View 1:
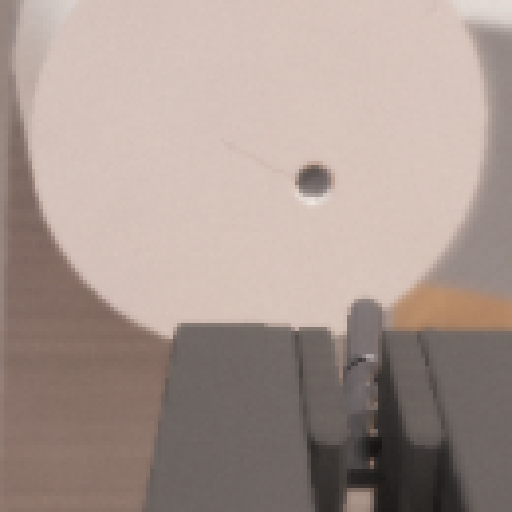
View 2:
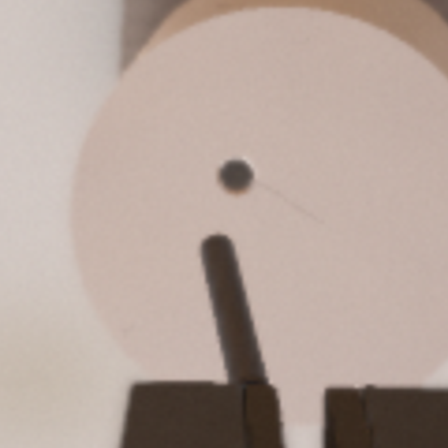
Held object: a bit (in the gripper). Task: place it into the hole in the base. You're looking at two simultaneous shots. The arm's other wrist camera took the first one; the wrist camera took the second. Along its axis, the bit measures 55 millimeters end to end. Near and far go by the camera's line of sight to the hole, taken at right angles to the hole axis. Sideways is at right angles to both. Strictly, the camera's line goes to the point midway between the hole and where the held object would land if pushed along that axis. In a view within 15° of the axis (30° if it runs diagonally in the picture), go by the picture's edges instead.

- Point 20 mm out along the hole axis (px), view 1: (354, 248)
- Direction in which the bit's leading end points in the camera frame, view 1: [0.03, -0.14, 0.99]
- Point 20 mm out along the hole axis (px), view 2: (215, 227)
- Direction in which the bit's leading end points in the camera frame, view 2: [-0.13, -0.48, 0.87]
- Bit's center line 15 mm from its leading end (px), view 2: (236, 331)
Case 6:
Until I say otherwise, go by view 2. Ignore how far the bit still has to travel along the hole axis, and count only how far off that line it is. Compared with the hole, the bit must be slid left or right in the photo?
Left
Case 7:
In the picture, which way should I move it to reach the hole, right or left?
left
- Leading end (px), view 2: (216, 248)
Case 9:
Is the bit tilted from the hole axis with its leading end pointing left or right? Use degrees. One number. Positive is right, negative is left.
-15.3
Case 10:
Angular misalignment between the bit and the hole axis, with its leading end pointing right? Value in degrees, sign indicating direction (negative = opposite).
-15.3
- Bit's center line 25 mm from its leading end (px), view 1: (363, 375)
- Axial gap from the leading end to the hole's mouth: 33 mm
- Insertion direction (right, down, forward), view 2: [0.09, -0.30, 0.95]
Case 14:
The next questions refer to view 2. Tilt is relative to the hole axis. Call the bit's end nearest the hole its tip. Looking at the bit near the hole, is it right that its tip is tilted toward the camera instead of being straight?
Yes
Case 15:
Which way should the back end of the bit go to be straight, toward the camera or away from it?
Toward the camera, by 5.9°.
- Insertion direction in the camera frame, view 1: [-0.18, -0.32, 0.93]
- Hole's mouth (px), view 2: (236, 175)
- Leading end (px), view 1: (365, 315)
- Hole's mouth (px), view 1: (314, 183)
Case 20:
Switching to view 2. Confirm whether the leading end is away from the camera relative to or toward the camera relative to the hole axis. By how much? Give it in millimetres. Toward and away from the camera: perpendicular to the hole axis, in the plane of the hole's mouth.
2 mm toward
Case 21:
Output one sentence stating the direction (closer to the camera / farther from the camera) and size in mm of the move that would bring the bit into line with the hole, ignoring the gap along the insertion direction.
Move it 2 mm farther from the camera.
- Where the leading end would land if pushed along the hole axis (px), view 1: (299, 200)
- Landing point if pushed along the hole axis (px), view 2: (251, 160)
